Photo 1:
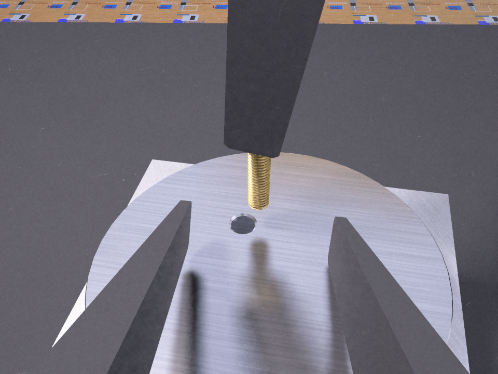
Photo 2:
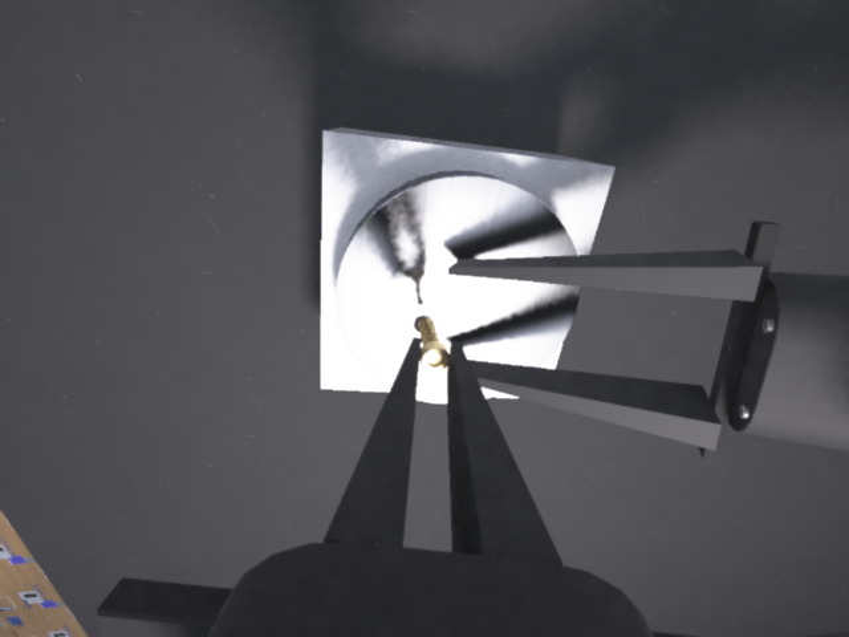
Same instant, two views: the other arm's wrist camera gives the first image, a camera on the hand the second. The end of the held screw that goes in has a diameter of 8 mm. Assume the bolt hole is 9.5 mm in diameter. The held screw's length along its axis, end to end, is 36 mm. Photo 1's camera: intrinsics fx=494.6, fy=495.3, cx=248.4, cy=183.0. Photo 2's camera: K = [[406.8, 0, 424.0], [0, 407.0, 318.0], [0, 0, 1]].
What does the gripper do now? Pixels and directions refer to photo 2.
Shift the held screw 1.4 mm left and 6.1 mm away from the camera. Then guide it straight in.
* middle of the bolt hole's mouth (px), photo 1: [243, 223]
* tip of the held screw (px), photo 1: [258, 202]
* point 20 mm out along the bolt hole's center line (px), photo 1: [241, 186]
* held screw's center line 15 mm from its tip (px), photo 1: [259, 173]
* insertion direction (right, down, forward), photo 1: [0.03, 0.73, 0.68]
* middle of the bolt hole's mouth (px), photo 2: [423, 324]
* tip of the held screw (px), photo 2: [425, 324]
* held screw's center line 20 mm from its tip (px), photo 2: [430, 342]
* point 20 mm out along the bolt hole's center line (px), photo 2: [426, 342]
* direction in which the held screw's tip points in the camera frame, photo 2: [-0.11, -0.41, 0.91]
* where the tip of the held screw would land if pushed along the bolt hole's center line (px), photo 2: [423, 313]
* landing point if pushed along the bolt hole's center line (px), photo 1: [258, 225]
